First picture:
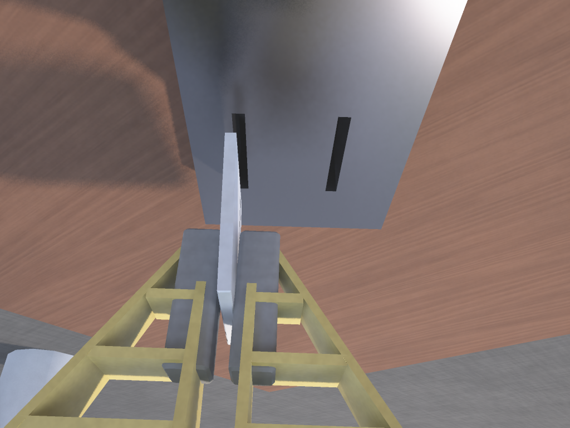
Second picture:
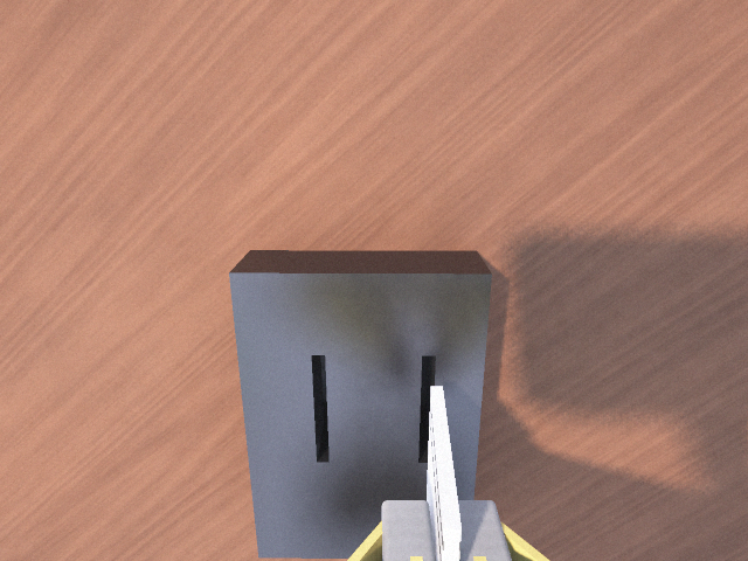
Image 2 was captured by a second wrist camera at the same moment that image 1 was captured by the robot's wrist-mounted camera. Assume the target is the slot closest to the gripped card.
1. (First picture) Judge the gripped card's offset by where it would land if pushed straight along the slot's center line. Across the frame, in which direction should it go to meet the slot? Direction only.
right
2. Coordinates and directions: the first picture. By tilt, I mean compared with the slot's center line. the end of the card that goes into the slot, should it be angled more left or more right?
right
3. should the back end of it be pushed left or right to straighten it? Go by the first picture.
left
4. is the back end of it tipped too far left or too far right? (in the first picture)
right
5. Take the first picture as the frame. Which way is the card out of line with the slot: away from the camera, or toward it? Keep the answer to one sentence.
It is out of line toward the camera.
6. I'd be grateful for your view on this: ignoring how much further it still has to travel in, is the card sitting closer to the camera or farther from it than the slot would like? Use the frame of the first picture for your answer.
closer
